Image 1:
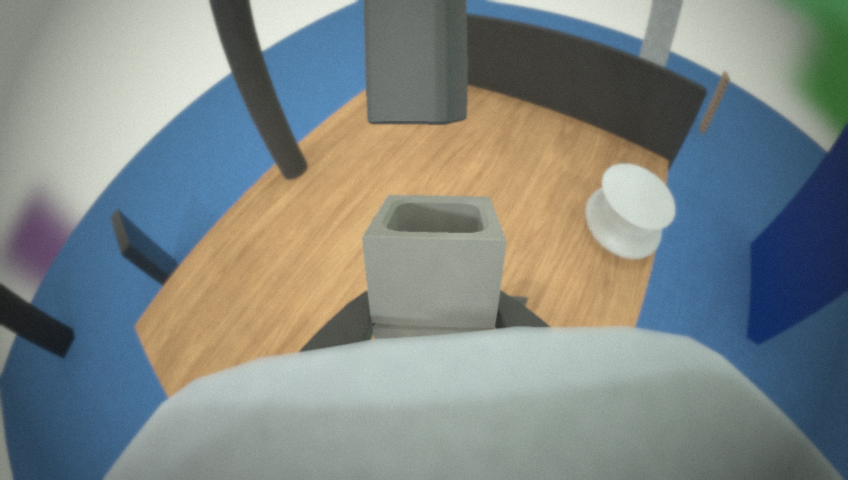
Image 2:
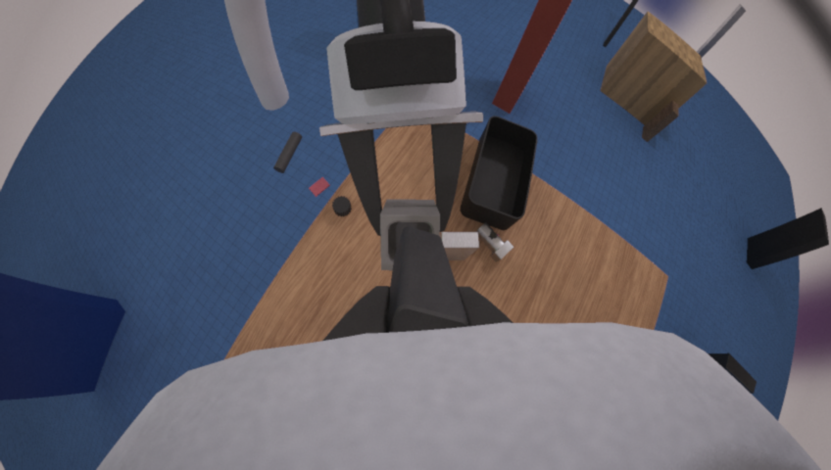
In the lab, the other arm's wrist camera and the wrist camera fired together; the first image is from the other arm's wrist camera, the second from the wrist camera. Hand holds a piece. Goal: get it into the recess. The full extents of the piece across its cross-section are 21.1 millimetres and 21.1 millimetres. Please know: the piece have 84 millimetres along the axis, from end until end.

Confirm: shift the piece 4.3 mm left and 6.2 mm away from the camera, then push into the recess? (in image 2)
No. Turn the piece 17° counterclockwise, as seen from its tail end. Then make that move, and guide it straight in.
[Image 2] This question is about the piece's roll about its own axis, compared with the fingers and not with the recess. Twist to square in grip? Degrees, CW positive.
-17°
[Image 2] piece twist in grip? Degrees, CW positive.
+17°
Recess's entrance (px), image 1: [436, 212]
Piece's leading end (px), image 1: [419, 121]
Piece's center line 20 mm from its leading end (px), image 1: [418, 45]
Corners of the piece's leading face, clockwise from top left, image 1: [367, 124], [401, 118], [465, 120], [444, 125]
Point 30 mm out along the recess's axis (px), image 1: [436, 110]
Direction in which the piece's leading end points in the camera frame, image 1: [0.02, 0.90, 0.43]
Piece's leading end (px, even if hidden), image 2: [417, 248]
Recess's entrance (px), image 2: [409, 243]
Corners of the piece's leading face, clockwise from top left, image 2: [405, 226], [440, 237], [429, 270], [394, 260]
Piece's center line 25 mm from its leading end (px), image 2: [418, 266]
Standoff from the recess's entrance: 27.3 mm
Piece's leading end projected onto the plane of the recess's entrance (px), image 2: [416, 234]
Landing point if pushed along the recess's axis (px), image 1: [420, 219]
